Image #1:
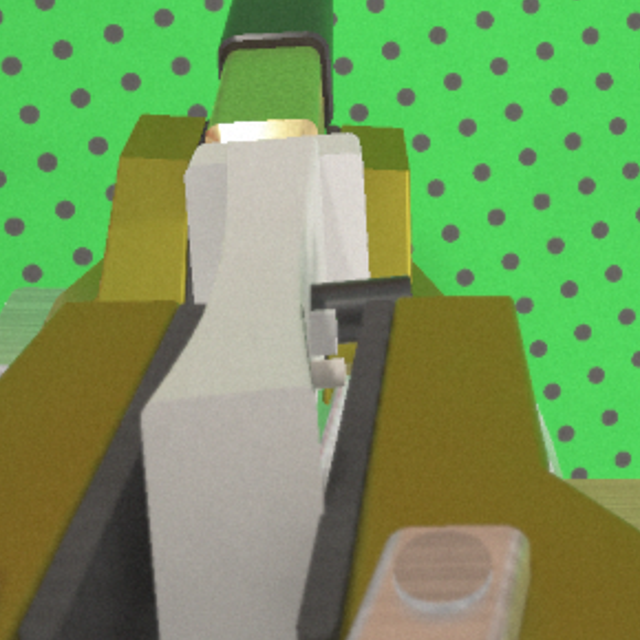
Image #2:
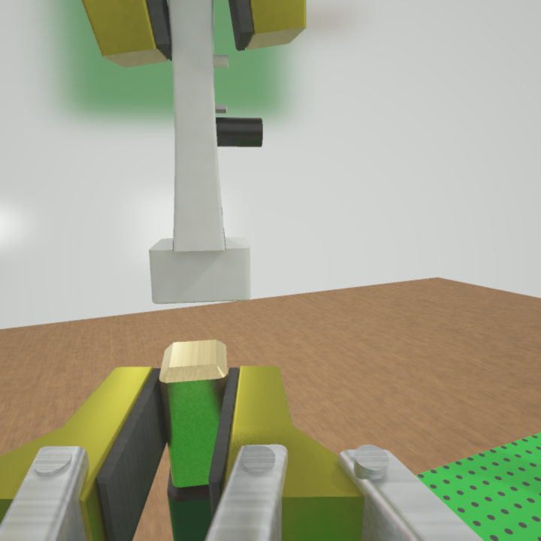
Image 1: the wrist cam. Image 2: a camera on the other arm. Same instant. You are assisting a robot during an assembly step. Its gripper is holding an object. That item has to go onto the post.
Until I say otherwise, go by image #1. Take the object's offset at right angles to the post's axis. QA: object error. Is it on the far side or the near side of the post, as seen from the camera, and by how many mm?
Near side, 2 mm

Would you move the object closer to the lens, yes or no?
No

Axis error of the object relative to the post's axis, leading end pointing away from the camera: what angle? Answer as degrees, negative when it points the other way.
10

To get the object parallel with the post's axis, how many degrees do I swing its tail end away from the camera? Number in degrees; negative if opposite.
10

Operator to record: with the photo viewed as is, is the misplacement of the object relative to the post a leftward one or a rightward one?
Rightward
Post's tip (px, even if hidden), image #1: (264, 178)
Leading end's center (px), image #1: (282, 215)
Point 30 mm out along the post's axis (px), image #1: (246, 316)
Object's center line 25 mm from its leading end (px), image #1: (273, 300)
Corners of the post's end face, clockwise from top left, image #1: (220, 145), (301, 140), (306, 211), (227, 217)
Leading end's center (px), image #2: (203, 290)
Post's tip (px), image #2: (194, 352)
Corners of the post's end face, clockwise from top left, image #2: (173, 342), (216, 339), (216, 364), (168, 367)
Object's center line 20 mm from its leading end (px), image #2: (199, 185)
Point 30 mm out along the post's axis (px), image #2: (181, 204)
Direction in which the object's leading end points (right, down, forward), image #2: [0.01, 0.98, 0.20]
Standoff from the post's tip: 13 mm
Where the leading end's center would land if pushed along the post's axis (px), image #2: (207, 347)
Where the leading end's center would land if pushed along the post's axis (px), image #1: (287, 165)

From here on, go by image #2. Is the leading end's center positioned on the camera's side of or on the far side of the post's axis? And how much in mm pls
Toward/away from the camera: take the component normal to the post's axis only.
1 mm to the far side

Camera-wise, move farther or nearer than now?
Nearer

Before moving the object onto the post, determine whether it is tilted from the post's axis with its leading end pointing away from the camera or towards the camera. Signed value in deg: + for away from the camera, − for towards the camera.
-10

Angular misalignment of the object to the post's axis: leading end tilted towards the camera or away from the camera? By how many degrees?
10° towards
